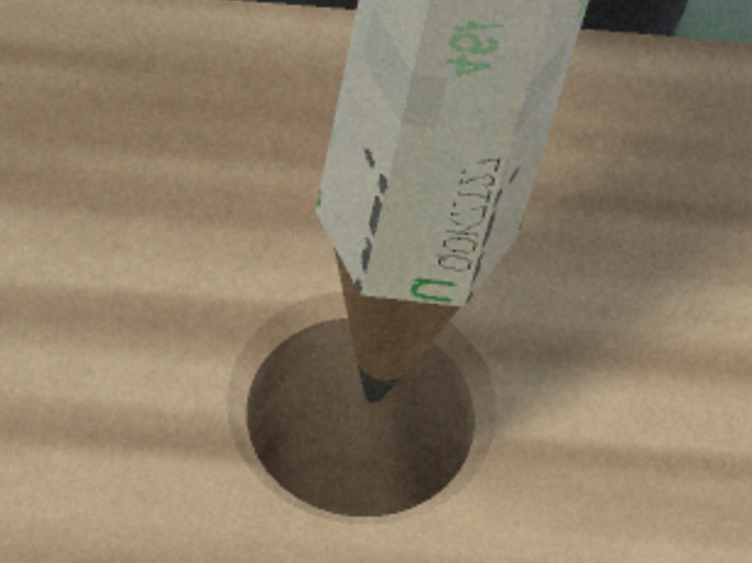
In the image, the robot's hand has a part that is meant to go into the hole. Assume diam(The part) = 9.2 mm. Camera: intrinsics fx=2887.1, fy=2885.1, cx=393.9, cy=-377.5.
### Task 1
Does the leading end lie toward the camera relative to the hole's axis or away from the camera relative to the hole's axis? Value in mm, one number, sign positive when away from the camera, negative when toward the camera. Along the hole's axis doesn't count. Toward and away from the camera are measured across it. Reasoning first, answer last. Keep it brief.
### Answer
Leading end at [373, 394], hole at [362, 403]
Gap along the axis ≈ 2.6 mm
Pushed straight in, it lands at [370, 424]
Its miss has a component of 19.8 px toward the camera
Scale that way ≈ 17.5 px/mm
Offset = 19.8 / 17.5 = 1.1 mm
So: -1.1

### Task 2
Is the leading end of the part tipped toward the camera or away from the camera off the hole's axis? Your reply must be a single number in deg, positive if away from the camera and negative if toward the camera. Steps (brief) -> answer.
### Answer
If it were straight, the part would be seen about 34° from end-on
It's seen about 30° from end-on
Its tail end leans 34 - 30 = 4° toward the camera, so its leading end points away from the camera
So: 4

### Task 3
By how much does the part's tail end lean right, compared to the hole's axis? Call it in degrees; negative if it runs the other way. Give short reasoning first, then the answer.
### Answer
Leading end at [373, 394]
20 mm back along its center line: [432, 163]
If it were straight, that would be at [404, 137]
The difference has a component of 29.9 px right
At about 22.71 px/mm, that's 29.9 / 22.71 = 1.3 mm
Its tail end leans asin(1.3 / 20) = 4° that way, so its leading end points left
So: 4
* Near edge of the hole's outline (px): [349, 504]
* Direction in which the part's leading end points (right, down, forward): [-0.13, 0.70, 0.71]
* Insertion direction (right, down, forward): [-0.07, 0.75, 0.66]
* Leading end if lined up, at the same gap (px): [365, 373]
